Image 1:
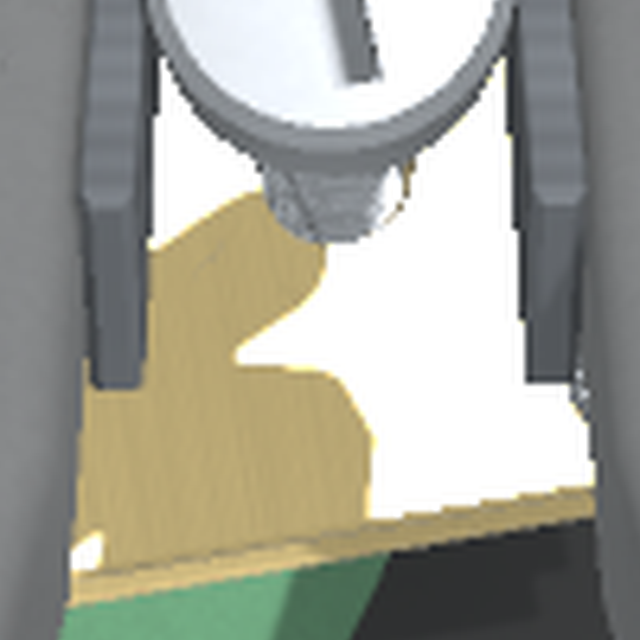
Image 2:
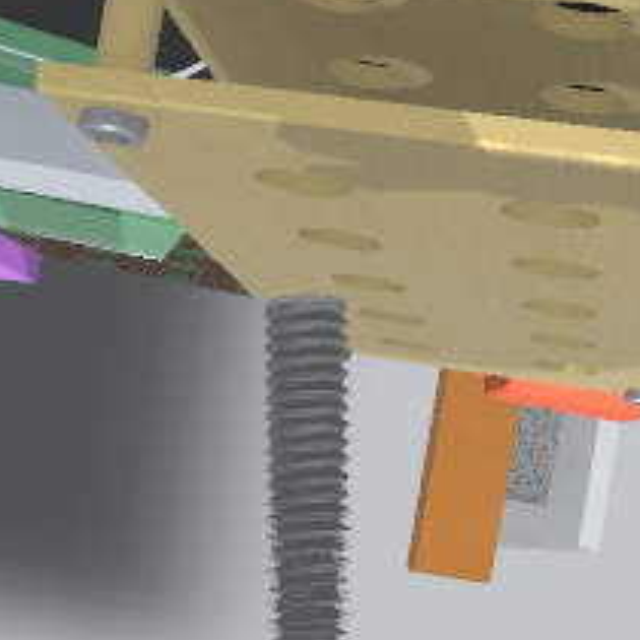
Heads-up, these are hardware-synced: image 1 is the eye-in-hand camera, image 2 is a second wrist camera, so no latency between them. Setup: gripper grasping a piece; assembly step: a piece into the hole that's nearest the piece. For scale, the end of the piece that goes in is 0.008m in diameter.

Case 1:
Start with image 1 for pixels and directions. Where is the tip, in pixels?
[332, 175]

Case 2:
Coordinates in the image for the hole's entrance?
[336, 163]

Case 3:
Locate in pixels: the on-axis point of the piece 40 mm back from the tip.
[331, 30]

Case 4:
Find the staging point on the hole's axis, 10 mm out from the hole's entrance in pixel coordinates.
[367, 125]

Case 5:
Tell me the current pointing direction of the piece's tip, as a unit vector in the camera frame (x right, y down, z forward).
[0.00, 0.35, 0.94]

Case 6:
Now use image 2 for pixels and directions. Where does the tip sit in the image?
[306, 303]

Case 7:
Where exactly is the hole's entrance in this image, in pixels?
[302, 183]

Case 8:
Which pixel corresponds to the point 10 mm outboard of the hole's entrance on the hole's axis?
[284, 287]

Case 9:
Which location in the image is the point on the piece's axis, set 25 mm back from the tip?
[308, 574]

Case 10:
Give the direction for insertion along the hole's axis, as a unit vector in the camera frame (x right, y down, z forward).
[0.17, -0.99, 0.02]

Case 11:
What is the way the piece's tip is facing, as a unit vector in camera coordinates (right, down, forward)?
[-0.01, -1.00, 0.07]

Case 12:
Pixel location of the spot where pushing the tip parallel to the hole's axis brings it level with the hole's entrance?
[327, 179]

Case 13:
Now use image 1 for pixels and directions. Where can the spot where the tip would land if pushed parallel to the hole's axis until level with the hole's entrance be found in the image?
[297, 217]

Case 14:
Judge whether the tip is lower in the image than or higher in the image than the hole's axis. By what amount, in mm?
Lower, 3 mm

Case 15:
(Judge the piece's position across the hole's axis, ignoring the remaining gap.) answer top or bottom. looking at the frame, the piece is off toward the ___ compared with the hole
bottom

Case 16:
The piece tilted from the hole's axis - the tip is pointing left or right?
Right

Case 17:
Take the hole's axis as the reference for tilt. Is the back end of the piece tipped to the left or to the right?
left

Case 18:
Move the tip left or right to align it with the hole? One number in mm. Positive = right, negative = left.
+2

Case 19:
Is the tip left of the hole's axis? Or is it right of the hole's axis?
Left

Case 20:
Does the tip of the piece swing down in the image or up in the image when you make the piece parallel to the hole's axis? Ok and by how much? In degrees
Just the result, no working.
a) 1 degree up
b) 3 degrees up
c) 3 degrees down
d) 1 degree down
c

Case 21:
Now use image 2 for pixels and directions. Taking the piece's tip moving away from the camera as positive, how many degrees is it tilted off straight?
3°

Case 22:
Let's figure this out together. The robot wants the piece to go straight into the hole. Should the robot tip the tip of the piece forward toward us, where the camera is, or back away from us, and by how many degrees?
Forward toward us, 3 degrees.

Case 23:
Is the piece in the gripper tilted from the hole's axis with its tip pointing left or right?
Left
